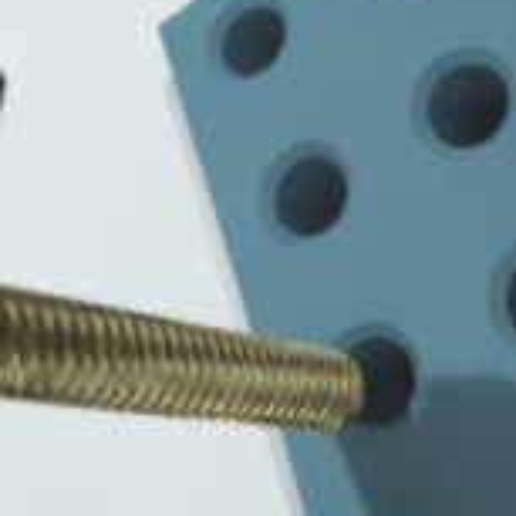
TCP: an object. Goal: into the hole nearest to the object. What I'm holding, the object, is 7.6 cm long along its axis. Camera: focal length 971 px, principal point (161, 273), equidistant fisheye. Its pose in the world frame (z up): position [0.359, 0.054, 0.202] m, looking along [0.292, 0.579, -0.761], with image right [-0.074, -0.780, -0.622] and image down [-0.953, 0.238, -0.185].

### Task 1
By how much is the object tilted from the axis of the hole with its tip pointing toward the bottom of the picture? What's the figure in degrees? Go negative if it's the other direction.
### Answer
-1

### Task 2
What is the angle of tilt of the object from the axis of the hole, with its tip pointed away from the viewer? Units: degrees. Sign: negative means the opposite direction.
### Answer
-7

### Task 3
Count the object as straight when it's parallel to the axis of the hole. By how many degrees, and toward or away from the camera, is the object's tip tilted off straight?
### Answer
7 degrees, toward the camera.

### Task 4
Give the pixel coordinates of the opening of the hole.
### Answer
(368, 381)

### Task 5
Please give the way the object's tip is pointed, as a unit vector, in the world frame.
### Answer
[-0.02, -0.12, -0.99]

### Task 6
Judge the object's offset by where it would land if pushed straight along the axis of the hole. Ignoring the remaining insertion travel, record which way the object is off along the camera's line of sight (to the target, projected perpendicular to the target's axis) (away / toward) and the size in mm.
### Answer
Away, 2.4 mm

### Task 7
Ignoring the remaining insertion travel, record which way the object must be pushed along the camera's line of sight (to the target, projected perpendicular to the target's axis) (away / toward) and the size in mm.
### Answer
Toward, 2.4 mm

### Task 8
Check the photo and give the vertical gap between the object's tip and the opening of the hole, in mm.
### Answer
6.6

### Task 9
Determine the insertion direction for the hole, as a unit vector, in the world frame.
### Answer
[0.00, 0.00, -1.00]

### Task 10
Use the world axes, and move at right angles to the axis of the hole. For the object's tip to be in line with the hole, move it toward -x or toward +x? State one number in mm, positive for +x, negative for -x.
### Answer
+1.5

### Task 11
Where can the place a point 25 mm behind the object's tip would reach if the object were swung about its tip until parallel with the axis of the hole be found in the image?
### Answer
(230, 373)

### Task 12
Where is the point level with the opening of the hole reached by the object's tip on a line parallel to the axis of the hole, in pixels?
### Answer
(351, 394)

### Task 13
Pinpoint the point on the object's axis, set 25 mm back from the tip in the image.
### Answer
(209, 373)

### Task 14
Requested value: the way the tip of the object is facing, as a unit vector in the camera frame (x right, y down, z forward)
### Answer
[0.71, 0.17, 0.68]

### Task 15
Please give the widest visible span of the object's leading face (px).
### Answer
81

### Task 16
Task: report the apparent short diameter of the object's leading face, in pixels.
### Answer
65

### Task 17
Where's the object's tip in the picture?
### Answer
(330, 391)

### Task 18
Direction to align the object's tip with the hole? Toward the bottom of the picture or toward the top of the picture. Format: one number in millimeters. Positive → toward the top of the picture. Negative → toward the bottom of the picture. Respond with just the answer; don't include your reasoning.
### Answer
+2.4

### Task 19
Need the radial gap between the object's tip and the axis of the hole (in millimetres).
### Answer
3.4
